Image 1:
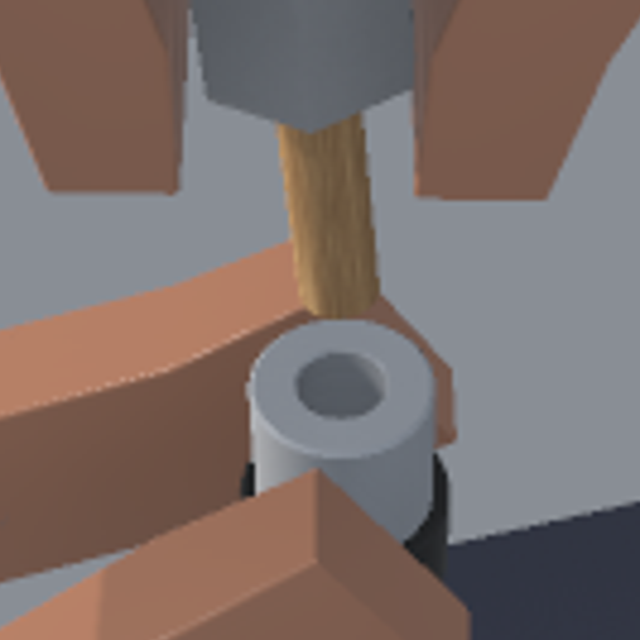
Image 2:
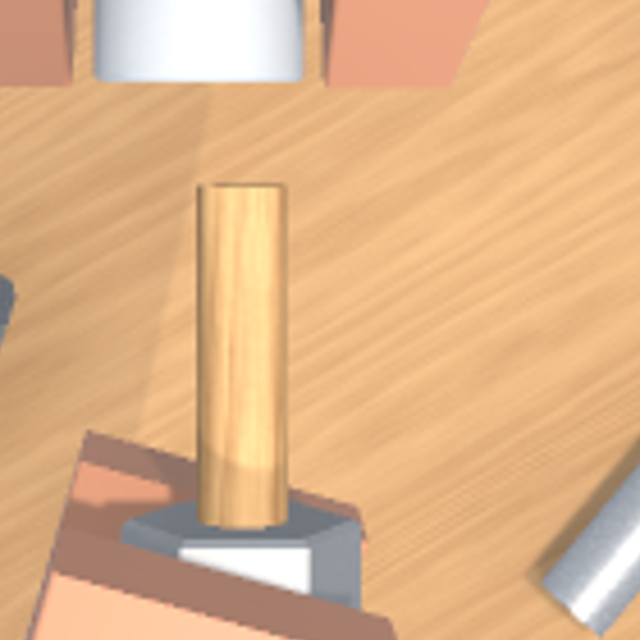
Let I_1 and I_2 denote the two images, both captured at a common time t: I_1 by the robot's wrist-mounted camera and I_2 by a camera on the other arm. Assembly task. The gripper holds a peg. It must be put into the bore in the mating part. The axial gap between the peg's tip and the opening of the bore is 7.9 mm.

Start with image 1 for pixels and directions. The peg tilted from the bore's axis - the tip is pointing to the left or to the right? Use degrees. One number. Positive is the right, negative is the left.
4
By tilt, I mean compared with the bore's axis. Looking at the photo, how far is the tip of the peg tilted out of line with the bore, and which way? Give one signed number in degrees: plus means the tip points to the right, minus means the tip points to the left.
4°
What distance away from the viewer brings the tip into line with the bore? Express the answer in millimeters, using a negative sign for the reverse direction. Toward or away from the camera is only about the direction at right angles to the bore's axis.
-3.4
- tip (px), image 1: [339, 289]
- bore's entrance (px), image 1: [341, 383]
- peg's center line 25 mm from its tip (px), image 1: [312, 55]
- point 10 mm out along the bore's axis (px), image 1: [339, 300]
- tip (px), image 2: [242, 185]
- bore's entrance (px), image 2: [198, 81]
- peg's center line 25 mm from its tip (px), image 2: [241, 526]
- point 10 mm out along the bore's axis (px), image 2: [197, 214]
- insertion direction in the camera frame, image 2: [0.01, -1.00, 0.03]
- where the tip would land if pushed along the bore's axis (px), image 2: [242, 81]
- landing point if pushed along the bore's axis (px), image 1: [341, 353]
